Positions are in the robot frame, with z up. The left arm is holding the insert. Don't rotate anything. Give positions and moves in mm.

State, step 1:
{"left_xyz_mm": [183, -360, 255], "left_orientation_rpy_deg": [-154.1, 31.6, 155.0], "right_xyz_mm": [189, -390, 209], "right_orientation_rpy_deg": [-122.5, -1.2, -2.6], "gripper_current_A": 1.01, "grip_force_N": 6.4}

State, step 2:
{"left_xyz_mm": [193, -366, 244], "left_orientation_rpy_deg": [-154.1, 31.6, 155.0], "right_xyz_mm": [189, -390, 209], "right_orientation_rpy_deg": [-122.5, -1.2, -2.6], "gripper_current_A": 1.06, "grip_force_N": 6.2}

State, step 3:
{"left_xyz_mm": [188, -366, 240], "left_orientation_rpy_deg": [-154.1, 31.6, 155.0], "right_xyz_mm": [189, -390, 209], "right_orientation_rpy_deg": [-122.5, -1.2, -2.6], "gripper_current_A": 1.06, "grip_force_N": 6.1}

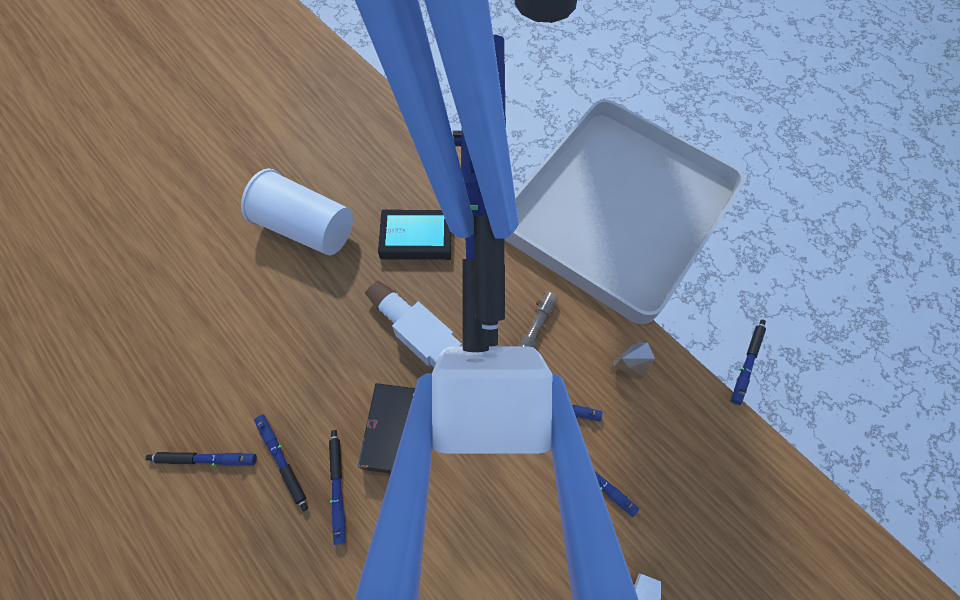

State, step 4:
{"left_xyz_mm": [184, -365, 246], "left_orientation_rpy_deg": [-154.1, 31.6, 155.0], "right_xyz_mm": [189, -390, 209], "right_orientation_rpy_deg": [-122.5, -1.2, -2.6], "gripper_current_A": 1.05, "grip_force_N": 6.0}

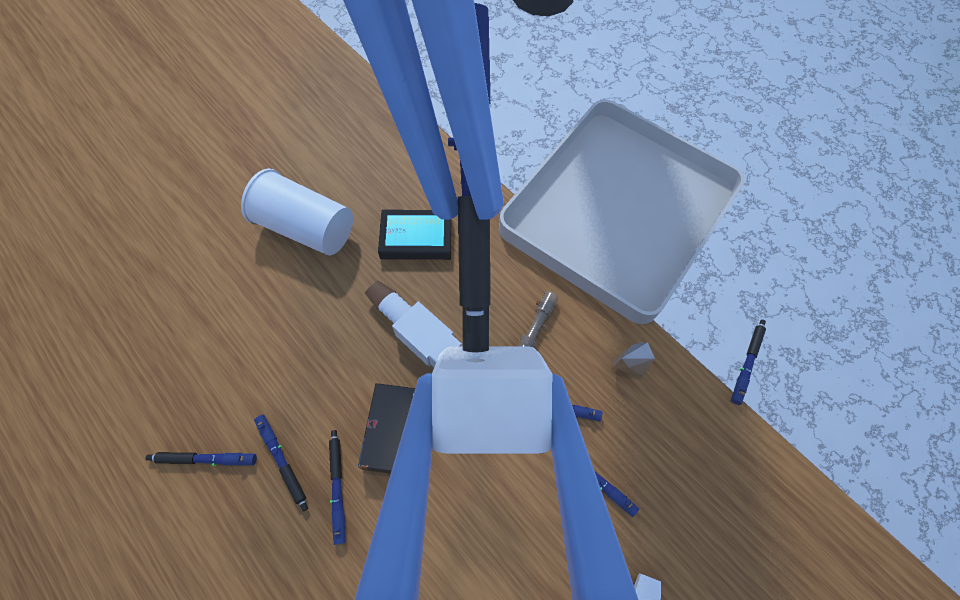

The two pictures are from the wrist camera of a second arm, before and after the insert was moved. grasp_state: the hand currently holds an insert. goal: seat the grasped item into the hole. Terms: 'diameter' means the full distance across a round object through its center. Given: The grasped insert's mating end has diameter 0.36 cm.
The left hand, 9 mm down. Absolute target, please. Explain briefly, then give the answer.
Now at [184, -365, 246]
Move by [0, 0, -9]
x: 184 + 0 = 184
y: -365 + 0 = -365
z: 246 - 9 = 237
Final answer: [184, -365, 237]
